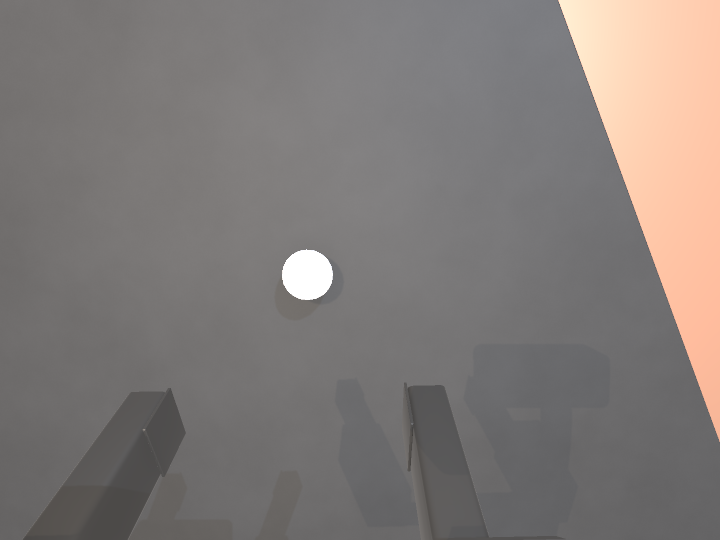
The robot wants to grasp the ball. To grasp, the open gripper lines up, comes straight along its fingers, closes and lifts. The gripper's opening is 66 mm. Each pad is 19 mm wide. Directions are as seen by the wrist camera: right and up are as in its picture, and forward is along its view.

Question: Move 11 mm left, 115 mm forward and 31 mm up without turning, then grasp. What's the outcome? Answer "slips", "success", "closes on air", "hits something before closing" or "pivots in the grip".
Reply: slips

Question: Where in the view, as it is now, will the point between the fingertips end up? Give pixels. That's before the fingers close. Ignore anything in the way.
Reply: [309, 286]

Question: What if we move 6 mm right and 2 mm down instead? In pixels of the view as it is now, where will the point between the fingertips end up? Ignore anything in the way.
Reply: [310, 415]

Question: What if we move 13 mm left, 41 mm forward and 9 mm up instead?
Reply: [276, 347]

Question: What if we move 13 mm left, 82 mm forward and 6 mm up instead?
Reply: [295, 336]

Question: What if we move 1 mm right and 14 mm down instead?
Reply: [293, 456]

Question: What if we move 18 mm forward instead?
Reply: [300, 388]

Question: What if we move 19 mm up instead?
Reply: [290, 344]

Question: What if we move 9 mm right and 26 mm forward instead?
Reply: [328, 381]

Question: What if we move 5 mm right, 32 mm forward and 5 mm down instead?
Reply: [320, 390]
